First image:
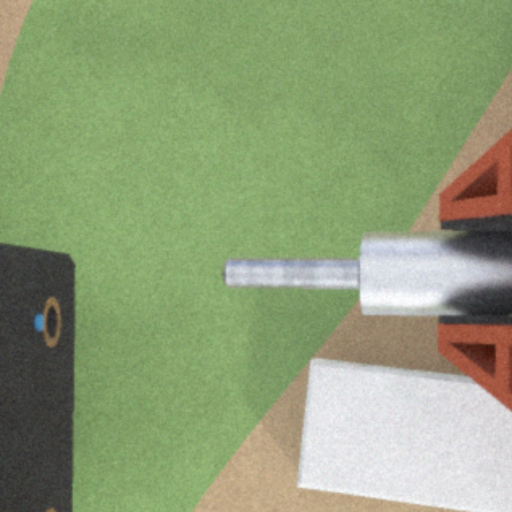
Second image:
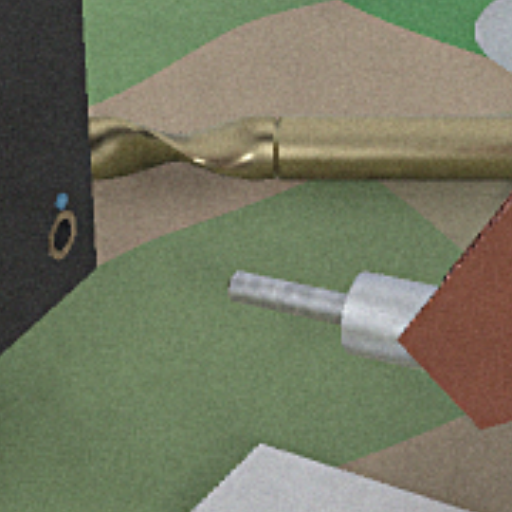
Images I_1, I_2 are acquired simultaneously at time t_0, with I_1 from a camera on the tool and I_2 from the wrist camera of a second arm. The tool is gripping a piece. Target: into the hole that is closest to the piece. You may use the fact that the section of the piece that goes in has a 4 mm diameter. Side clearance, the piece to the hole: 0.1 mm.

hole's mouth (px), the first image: (51, 322)
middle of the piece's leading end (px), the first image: (224, 272)
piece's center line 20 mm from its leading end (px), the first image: (379, 273)
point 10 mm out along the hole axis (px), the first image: (126, 323)
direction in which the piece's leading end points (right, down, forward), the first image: [-0.98, -0.01, 0.22]
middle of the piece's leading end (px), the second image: (232, 285)
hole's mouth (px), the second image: (62, 234)
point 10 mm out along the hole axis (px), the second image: (129, 249)
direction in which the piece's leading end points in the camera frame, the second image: [-0.93, -0.12, 0.35]
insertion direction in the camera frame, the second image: [-0.93, -0.12, 0.35]
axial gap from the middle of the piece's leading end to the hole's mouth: 21.3 mm
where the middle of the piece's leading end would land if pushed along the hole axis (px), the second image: (91, 254)
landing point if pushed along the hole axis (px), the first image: (68, 272)

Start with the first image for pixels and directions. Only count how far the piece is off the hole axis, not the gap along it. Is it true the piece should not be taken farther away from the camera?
Yes

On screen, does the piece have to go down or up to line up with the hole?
Down

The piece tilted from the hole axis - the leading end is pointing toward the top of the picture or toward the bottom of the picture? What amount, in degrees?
0°

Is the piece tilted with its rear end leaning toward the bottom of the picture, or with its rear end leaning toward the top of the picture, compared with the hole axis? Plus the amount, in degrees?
0°

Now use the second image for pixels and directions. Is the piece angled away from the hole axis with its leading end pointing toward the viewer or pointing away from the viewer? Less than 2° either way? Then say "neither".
neither
